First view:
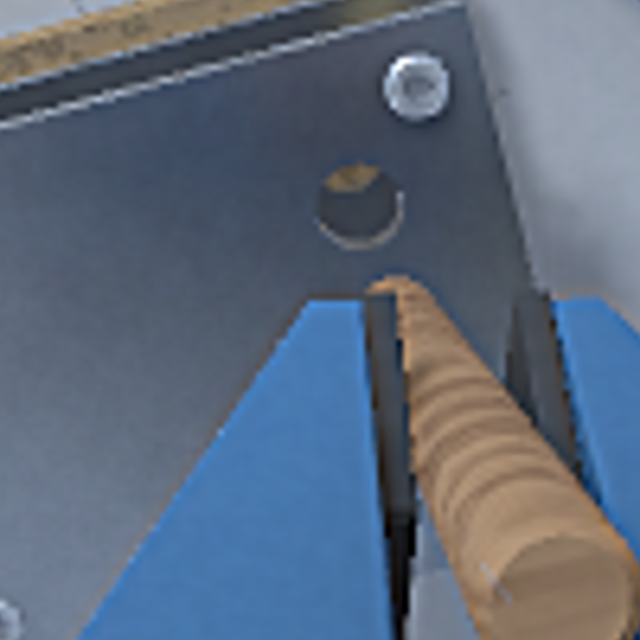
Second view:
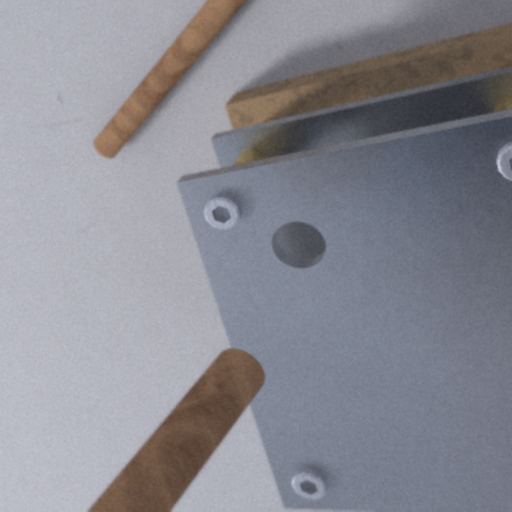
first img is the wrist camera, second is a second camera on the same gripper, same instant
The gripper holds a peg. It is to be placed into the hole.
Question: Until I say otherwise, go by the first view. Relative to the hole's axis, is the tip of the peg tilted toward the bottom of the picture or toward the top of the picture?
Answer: down

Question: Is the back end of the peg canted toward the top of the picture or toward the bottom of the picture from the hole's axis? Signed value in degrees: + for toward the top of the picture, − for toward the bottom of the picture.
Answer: 10.4

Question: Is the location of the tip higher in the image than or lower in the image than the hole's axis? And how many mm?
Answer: higher, 1 mm

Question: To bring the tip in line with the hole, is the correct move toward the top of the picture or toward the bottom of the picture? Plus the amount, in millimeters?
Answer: down, 1 mm

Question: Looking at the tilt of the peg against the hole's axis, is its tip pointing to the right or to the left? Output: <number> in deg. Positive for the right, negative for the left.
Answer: 1.0

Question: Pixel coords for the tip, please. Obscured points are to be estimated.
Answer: [395, 318]

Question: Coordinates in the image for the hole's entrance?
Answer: [360, 207]

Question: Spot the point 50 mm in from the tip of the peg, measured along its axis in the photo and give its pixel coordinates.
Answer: [480, 463]

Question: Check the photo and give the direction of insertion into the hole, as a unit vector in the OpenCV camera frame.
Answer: [0.00, -0.23, 0.97]

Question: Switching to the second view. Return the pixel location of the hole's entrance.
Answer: [298, 245]

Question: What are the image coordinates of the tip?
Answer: [242, 368]

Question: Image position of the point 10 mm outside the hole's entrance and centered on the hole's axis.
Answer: [285, 277]

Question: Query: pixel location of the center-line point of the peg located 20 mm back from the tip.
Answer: [155, 478]

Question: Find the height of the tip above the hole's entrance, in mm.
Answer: 32 mm

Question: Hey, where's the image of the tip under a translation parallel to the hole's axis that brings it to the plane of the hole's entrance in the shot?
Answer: [293, 243]

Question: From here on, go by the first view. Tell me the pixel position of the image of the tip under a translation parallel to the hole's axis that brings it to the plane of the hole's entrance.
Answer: [362, 200]
